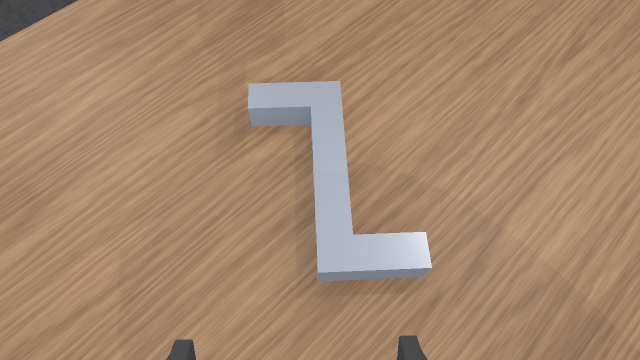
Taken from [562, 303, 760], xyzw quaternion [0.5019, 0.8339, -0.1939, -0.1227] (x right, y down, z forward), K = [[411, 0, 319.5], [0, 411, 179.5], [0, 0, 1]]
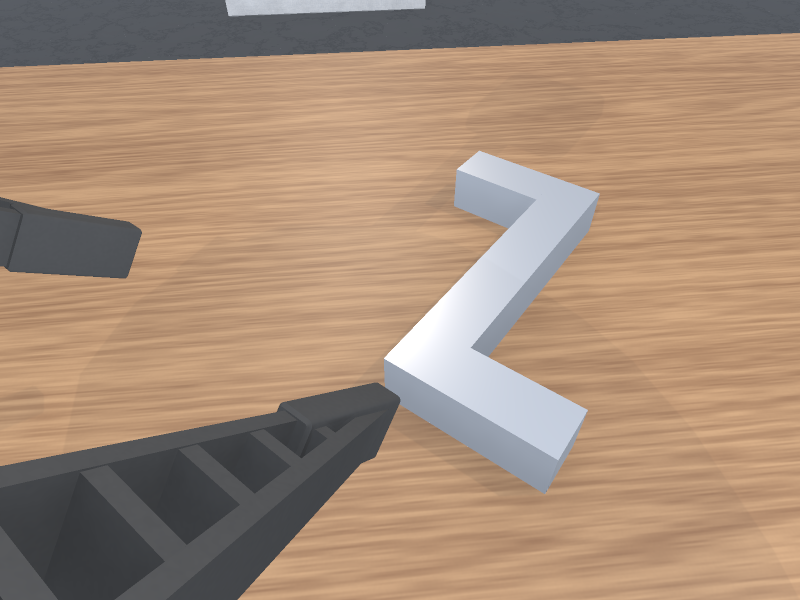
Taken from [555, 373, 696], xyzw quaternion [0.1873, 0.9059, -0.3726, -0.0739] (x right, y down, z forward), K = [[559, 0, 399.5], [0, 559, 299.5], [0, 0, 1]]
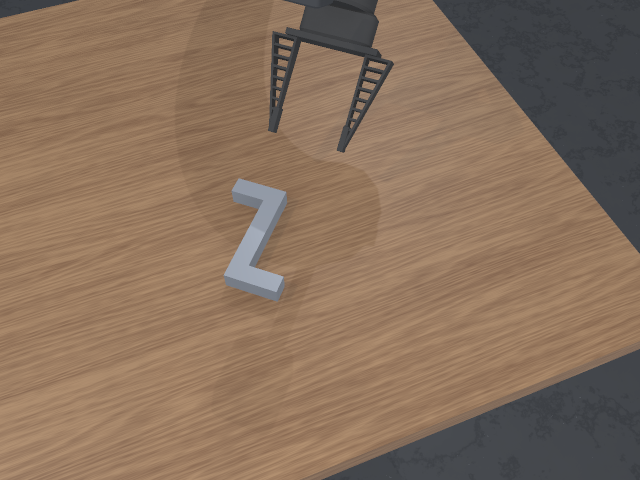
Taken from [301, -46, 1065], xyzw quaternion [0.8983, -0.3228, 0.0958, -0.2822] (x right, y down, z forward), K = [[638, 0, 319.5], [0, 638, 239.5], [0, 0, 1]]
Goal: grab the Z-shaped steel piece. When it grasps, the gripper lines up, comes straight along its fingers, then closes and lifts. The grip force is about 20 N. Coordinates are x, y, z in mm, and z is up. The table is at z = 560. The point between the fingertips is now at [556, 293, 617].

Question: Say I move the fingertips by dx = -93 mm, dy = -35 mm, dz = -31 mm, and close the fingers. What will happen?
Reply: The fingers miss it, and close on air.
